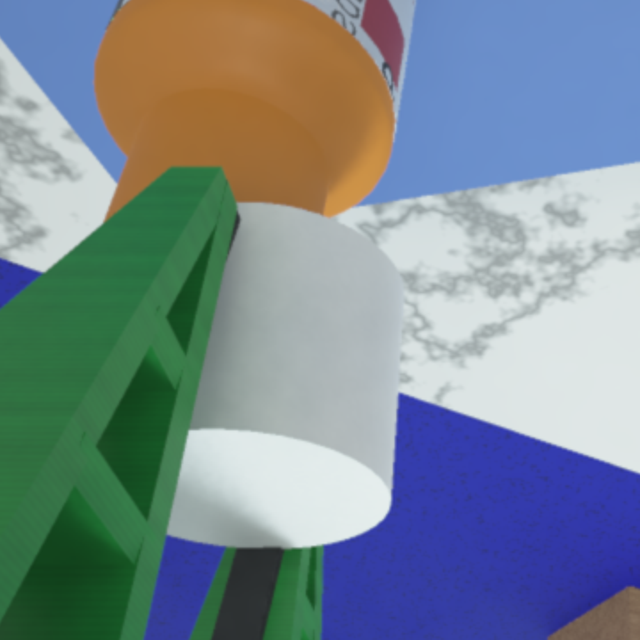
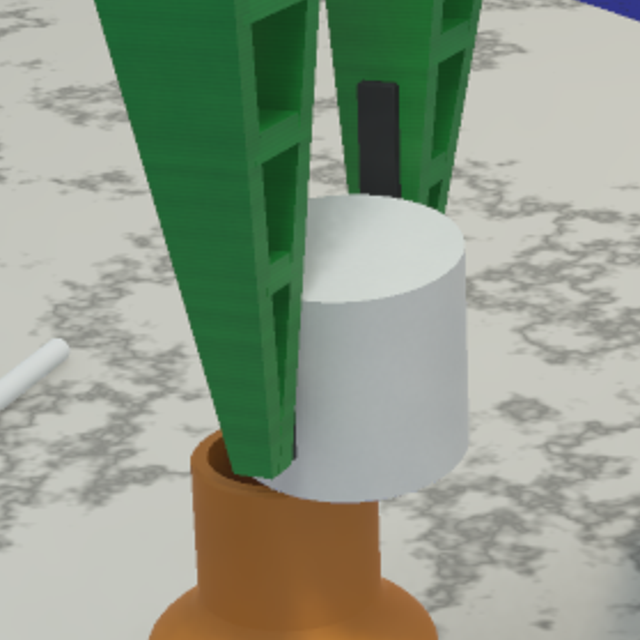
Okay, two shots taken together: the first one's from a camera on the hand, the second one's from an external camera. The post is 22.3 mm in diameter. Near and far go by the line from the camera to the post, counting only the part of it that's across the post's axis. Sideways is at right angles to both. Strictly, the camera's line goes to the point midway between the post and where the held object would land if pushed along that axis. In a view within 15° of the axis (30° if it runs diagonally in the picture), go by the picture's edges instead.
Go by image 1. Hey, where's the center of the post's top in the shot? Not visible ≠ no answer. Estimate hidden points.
[204, 272]
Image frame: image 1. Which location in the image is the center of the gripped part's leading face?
[277, 283]
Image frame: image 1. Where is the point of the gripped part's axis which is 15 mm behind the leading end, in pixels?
[260, 401]
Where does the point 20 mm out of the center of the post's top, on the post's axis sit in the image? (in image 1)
[161, 421]
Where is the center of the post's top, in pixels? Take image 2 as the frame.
[283, 452]
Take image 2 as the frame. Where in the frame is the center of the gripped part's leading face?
[352, 442]
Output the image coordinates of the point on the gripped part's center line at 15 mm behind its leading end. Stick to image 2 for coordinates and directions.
[347, 329]
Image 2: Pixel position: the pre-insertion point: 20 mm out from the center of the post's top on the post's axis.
[276, 296]
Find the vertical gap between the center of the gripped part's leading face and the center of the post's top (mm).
2 mm
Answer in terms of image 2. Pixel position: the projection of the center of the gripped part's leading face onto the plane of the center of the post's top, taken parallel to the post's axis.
[353, 461]
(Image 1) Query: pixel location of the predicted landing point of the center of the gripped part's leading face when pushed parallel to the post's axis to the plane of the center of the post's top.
[281, 266]
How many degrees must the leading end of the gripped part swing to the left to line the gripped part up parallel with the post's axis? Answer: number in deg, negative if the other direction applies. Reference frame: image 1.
-3.7
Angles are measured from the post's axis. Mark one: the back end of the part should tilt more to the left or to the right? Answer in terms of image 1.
left
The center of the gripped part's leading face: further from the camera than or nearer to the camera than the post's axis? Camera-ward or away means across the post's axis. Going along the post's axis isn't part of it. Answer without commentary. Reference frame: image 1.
nearer
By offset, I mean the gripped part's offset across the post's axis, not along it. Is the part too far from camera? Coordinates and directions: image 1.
No
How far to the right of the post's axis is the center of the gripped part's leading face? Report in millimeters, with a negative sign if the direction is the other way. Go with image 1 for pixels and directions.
8
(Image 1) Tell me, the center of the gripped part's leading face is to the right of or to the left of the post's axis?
right
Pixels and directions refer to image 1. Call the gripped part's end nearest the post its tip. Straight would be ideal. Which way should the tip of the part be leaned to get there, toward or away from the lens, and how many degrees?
Away from the lens, 3.8°
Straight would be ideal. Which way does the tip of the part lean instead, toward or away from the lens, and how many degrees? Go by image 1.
Toward the lens, 3.8°
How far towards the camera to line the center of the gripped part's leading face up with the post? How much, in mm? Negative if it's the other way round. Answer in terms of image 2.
-3
